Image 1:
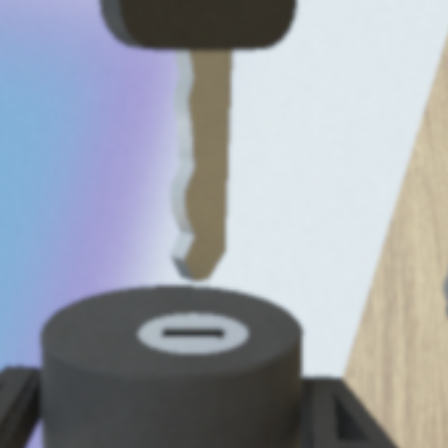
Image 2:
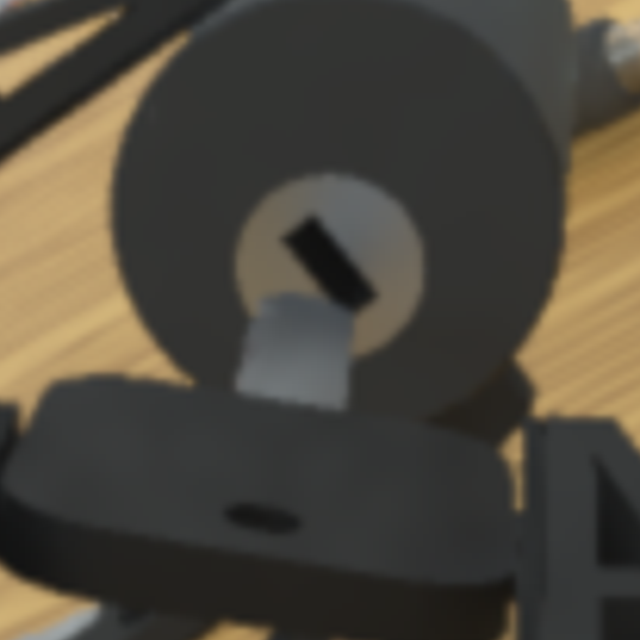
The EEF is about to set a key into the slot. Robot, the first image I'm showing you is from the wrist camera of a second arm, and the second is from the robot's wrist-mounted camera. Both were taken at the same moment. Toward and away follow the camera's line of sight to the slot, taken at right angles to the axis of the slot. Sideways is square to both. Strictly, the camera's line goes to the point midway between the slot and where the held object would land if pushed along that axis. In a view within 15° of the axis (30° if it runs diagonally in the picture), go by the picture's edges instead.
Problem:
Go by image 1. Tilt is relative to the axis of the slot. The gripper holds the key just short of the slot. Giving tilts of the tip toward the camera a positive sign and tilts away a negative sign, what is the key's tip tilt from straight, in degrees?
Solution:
+4°
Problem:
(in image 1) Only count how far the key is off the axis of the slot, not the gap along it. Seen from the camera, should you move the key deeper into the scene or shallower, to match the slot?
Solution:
Deeper
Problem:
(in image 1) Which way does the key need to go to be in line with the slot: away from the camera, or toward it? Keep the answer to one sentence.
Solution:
It needs to go away from the camera.
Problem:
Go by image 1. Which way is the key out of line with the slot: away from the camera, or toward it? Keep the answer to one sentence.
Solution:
It is out of line toward the camera.
